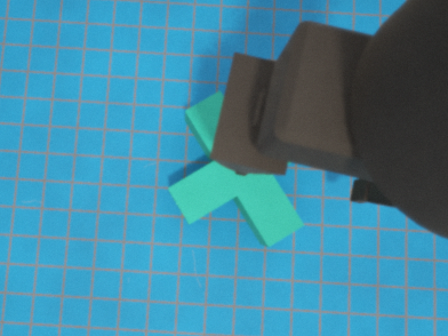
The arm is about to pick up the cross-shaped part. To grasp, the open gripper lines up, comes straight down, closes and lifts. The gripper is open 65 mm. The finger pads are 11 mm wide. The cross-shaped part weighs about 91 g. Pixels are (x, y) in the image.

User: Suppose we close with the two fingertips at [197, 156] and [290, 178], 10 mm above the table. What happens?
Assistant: It's held firmly, and lifts cleanly.
